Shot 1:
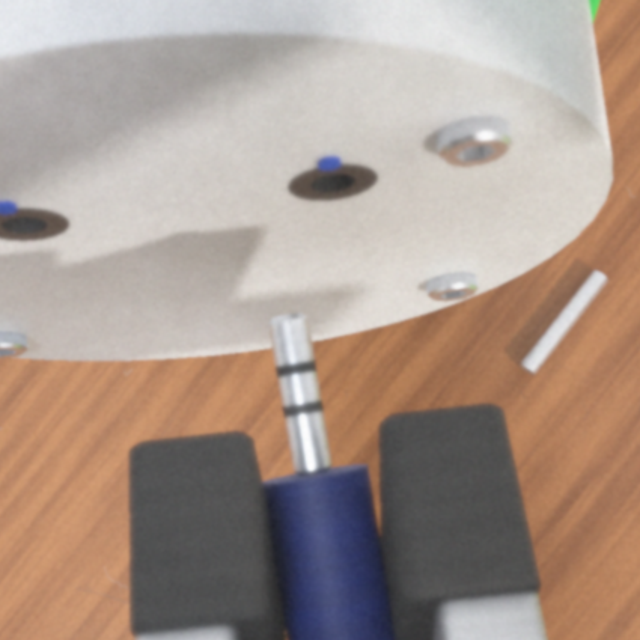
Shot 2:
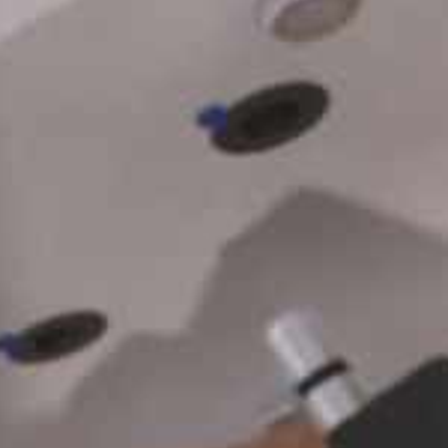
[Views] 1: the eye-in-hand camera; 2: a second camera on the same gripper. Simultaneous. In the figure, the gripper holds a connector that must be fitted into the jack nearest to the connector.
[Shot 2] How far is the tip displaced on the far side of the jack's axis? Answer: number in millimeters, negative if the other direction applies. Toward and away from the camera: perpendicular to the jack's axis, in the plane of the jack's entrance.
4

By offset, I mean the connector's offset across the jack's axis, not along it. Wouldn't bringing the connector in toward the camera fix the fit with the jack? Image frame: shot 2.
Yes
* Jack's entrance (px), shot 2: (270, 118)
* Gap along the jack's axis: 11 mm

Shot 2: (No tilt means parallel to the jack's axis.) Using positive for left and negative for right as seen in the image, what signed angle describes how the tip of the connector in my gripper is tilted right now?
10°

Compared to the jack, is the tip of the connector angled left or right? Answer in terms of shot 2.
Left.
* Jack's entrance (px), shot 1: (332, 182)
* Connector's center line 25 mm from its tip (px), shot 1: (334, 595)
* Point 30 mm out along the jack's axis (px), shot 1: (371, 520)
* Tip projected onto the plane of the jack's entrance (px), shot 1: (273, 191)
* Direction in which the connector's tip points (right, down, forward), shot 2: [-0.53, -0.84, 0.10]
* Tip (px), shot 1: (287, 315)
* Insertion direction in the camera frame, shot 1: [-0.11, -0.99, 0.12]
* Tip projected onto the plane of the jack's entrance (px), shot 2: (224, 165)
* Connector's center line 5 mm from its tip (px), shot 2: (326, 384)
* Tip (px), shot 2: (284, 317)

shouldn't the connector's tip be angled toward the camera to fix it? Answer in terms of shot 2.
no

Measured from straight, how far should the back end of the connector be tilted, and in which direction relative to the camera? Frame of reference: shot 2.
7°, toward the camera
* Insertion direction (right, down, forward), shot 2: [-0.37, -0.90, 0.22]

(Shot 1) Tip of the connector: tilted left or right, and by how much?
Left by 3°

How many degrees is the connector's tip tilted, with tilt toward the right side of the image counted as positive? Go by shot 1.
-3°
